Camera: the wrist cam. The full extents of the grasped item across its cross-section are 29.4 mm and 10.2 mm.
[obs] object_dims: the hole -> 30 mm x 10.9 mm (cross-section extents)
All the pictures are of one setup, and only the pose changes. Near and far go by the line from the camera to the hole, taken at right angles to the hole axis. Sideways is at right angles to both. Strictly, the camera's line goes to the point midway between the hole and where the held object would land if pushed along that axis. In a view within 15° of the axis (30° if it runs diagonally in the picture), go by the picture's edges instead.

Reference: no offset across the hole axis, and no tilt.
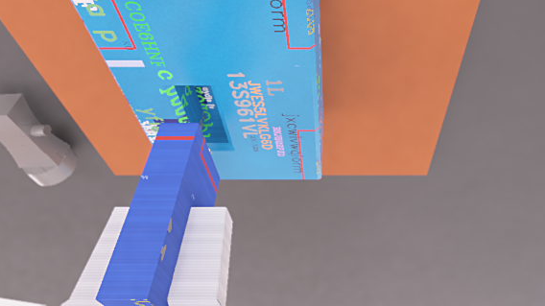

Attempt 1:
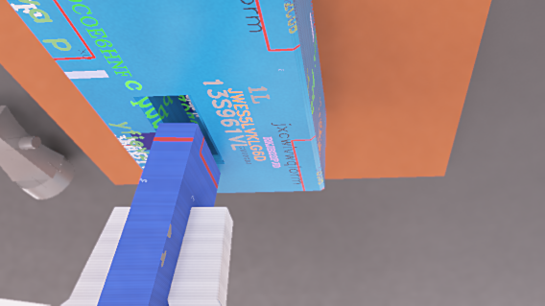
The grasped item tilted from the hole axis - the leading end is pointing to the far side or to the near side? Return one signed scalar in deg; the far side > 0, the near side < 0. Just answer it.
-2.5

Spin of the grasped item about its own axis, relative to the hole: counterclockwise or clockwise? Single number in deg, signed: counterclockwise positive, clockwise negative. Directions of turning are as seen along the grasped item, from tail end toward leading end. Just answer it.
-3.4

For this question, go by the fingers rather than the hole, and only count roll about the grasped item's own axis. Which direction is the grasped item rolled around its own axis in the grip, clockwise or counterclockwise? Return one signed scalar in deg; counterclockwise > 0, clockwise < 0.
0.0

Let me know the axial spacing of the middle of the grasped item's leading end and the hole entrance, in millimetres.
1

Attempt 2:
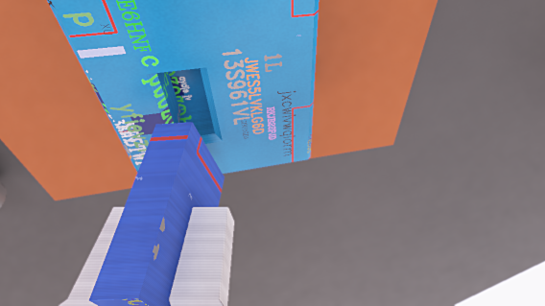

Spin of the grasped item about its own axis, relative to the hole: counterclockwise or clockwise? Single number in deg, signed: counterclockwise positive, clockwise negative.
10.2

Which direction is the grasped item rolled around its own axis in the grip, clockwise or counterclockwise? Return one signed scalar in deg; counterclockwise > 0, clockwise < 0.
6.0

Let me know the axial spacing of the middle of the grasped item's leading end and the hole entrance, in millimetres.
6

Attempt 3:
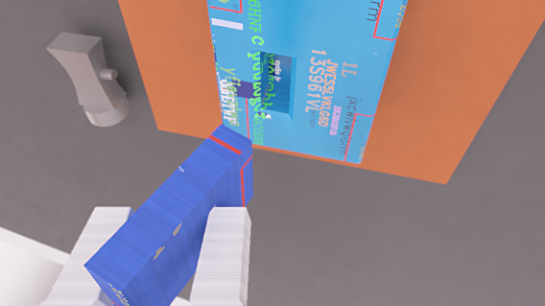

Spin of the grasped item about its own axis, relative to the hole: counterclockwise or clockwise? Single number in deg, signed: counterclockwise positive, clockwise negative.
-0.2

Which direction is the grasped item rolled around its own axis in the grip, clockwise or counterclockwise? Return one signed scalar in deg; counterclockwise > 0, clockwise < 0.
-8.1

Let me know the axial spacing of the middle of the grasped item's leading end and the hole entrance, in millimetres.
31

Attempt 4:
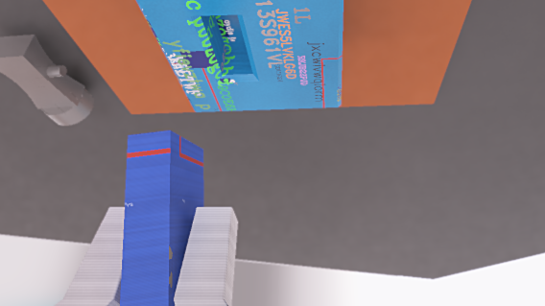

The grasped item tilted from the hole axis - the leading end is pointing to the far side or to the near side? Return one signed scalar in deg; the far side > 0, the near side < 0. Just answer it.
-14.1

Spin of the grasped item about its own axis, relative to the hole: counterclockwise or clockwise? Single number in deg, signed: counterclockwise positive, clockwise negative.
0.0

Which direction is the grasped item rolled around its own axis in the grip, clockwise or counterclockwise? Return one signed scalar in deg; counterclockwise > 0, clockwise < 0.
-1.6

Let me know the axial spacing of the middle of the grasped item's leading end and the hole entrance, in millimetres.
31

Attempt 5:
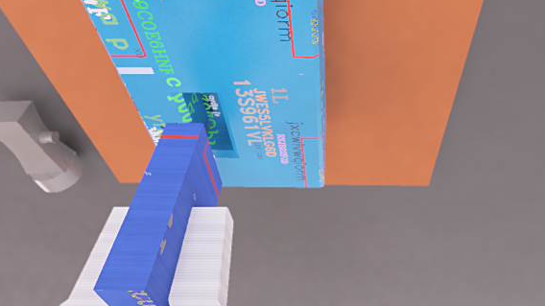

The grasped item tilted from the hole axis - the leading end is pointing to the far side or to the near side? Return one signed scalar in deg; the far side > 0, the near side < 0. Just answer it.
1.9

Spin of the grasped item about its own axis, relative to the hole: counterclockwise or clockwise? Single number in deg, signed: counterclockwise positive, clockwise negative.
0.0

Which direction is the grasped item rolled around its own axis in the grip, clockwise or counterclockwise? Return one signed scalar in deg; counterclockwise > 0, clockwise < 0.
-0.1

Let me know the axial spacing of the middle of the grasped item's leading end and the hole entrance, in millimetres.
12

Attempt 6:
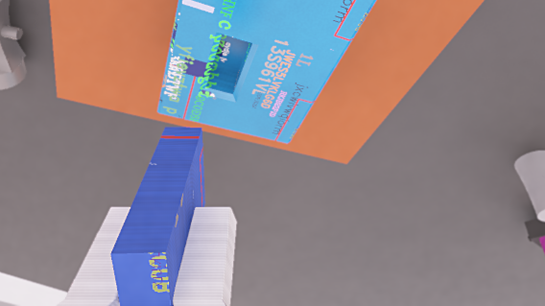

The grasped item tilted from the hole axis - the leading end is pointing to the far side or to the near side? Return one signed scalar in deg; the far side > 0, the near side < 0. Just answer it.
20.0

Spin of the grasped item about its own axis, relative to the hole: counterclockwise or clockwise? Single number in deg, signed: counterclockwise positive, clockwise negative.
15.9

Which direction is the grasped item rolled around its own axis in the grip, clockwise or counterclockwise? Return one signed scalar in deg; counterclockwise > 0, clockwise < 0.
-6.1

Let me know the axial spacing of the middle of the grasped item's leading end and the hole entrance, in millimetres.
39

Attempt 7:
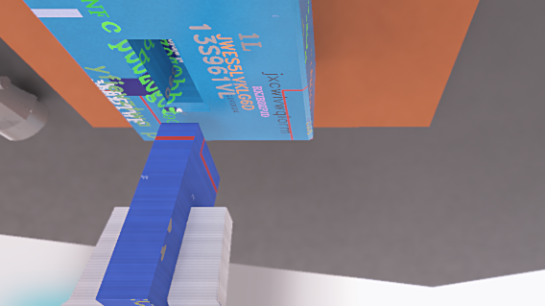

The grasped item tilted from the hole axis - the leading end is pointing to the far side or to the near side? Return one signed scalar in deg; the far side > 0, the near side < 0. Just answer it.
8.3

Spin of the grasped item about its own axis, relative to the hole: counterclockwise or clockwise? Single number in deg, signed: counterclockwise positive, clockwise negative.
0.0

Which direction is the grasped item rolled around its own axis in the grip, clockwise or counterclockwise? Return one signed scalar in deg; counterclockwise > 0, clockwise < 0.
0.0

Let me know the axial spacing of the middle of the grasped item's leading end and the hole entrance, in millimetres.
10
